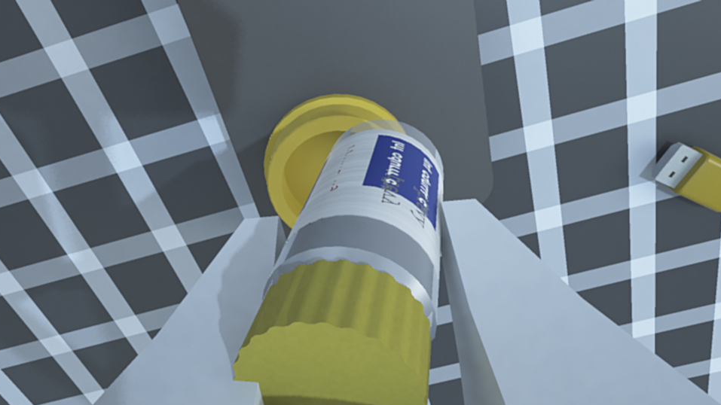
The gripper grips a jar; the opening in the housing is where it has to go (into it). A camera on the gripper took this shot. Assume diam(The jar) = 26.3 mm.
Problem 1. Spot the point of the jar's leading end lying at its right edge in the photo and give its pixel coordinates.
(434, 169)
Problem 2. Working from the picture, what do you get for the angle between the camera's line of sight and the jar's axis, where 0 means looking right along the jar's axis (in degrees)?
27.5
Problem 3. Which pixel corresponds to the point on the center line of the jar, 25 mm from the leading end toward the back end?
(370, 229)
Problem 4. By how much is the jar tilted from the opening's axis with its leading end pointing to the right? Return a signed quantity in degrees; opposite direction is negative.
11.6
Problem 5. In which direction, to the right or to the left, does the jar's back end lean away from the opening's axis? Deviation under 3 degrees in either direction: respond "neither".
Left
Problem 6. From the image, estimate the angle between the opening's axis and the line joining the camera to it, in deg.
27.1
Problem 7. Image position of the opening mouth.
(339, 185)
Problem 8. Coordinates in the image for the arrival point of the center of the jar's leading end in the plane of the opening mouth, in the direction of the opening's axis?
(376, 127)
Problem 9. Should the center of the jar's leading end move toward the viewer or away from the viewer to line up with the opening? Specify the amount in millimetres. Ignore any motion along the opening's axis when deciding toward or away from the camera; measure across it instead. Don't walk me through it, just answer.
16.6 mm away
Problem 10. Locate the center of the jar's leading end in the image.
(385, 170)
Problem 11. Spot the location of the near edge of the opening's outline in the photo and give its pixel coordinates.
(333, 131)
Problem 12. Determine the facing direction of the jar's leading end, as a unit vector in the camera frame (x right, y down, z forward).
[0.17, -0.52, 0.84]
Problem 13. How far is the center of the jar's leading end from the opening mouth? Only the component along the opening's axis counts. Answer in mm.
27.4 mm
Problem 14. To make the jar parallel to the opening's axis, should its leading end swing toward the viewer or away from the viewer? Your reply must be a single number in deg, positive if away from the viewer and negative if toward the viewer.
0.5
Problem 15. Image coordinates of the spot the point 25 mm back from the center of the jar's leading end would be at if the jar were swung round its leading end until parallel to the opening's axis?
(396, 227)
